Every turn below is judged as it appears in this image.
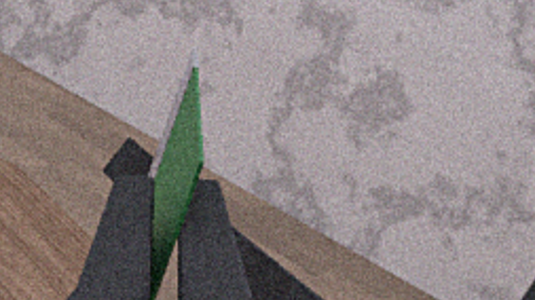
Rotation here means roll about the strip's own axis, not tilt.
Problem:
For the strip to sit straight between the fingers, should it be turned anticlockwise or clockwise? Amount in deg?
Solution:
anticlockwise, 17 degrees
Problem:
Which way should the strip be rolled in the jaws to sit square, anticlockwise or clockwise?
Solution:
anticlockwise
